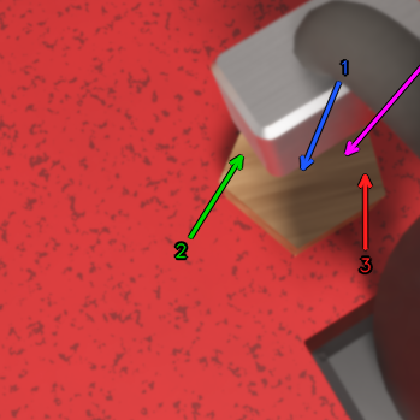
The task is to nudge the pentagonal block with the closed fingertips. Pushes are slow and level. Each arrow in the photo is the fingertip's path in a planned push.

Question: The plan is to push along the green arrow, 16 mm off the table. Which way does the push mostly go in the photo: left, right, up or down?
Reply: up

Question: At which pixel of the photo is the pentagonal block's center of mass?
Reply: (302, 172)

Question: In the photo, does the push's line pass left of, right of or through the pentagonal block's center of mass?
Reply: Left of it

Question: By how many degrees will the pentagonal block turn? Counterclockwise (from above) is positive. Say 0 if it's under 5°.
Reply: -30
